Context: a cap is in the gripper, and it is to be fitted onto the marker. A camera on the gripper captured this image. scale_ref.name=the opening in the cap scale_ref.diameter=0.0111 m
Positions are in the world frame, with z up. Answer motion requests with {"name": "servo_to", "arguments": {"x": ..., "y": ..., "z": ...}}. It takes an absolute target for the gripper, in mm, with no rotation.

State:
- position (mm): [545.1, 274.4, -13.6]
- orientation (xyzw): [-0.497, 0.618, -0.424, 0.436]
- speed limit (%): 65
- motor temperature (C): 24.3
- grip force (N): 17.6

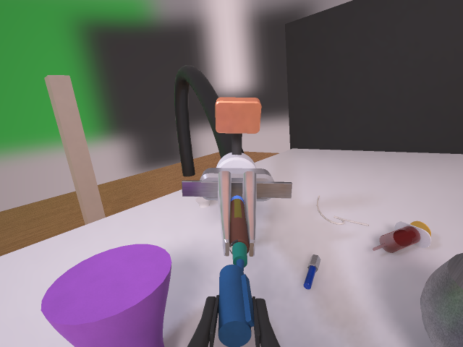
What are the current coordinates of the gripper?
[545.1, 274.4, -13.6]
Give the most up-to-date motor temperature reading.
24.3 C
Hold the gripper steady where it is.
{"name": "servo_to", "arguments": {"x": 545.1, "y": 274.4, "z": -13.6}}
